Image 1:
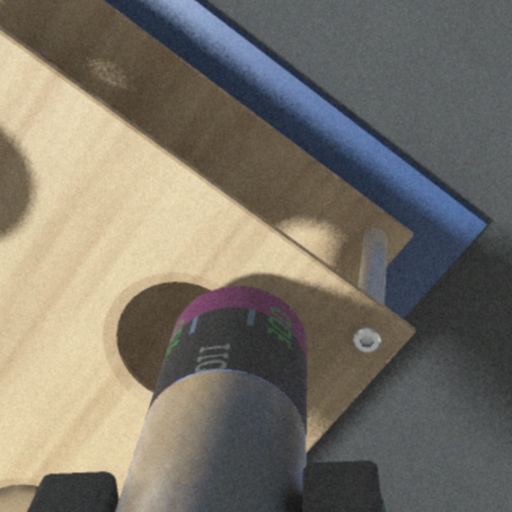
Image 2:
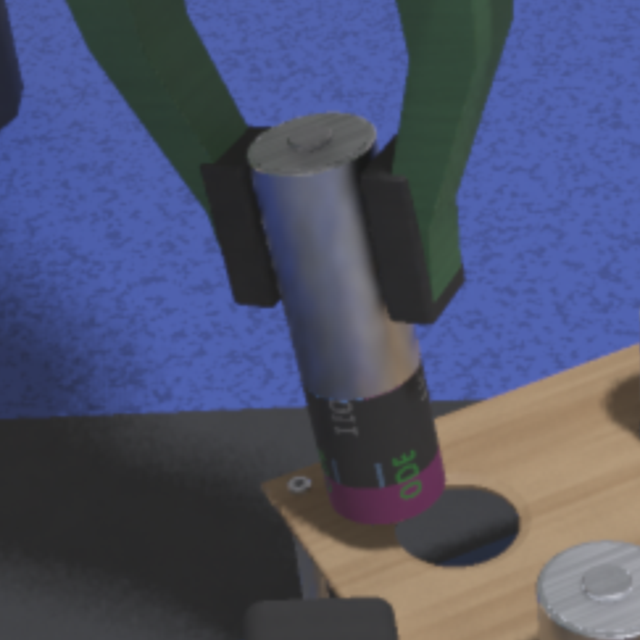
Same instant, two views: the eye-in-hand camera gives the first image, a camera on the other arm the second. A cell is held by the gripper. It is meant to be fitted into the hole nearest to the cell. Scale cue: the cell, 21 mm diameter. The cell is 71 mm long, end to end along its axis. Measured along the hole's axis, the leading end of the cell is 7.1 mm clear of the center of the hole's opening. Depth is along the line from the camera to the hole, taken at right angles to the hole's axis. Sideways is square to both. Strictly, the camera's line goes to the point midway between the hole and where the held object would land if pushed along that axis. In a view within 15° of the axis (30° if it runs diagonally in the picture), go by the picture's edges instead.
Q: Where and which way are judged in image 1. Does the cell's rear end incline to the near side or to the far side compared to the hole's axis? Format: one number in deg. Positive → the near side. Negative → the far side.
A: 2
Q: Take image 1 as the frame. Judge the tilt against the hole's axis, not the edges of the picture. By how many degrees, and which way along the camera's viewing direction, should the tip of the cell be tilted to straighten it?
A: 2° toward the camera
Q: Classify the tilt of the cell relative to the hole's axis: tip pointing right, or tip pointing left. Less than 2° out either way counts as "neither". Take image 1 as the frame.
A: Left
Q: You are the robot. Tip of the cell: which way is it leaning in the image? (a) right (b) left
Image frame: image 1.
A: b
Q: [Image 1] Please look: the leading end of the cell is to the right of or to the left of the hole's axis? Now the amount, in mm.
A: Right, 8.6 mm
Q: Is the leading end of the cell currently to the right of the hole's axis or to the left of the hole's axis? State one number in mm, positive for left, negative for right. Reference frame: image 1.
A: -8.6
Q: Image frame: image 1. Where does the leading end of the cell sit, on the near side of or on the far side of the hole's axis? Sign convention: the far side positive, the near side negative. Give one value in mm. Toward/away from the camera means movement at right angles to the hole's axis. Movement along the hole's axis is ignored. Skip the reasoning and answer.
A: -8.0
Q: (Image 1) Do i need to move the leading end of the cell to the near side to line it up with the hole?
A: No
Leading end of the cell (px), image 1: (240, 347)
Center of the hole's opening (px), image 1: (181, 346)
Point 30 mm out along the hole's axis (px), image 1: (131, 448)
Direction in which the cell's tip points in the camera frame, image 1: [-0.02, -0.38, 0.93]
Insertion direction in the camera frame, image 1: [0.08, -0.38, 0.92]
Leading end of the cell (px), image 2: (387, 488)
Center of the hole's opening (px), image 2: (456, 520)
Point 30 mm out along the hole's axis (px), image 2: (444, 385)
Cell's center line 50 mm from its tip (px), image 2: (334, 248)
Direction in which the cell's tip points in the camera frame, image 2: [0.22, 0.86, 0.47]
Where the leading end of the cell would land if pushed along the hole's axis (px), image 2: (391, 518)
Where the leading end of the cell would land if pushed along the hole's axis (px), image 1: (247, 326)
